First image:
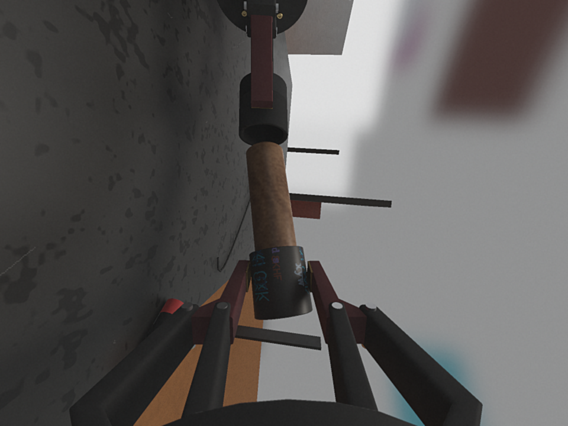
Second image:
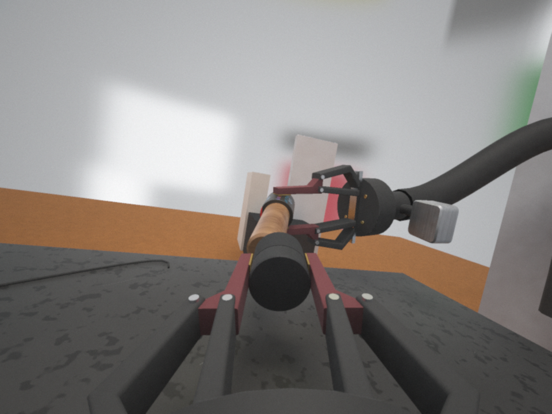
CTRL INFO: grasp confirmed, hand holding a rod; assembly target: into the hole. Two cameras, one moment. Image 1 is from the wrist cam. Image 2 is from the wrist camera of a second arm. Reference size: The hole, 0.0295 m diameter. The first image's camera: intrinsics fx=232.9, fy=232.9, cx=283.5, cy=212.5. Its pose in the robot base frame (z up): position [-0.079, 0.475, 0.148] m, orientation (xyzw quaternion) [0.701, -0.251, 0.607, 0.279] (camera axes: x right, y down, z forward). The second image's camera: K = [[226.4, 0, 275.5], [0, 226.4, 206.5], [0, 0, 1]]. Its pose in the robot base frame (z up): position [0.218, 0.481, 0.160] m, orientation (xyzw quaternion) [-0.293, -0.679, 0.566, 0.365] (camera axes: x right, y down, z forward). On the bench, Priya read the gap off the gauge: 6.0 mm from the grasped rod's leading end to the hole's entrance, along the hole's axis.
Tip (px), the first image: (264, 150)
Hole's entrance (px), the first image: (263, 136)
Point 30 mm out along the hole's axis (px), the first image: (263, 175)
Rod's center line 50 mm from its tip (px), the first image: (271, 212)
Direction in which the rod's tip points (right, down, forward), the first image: [-0.13, -0.95, 0.29]
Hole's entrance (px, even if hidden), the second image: (278, 254)
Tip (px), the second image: (264, 251)
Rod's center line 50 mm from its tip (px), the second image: (273, 225)
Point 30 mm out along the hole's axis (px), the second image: (278, 240)
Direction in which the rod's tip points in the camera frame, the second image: [-0.12, 0.31, -0.94]
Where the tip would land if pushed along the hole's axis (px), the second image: (263, 254)
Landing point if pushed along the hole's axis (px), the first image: (264, 143)

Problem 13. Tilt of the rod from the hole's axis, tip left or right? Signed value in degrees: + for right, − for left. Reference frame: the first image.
-6

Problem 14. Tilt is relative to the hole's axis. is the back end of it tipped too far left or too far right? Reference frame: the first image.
right

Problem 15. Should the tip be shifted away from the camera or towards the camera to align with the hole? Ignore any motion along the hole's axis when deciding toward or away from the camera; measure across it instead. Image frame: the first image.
Towards

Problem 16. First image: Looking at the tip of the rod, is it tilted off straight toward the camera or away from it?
Away

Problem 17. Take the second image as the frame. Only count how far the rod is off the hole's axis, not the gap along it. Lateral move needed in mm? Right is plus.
11.0 mm

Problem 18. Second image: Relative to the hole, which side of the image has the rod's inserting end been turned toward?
Left

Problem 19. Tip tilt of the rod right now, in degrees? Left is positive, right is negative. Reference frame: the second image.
+7°
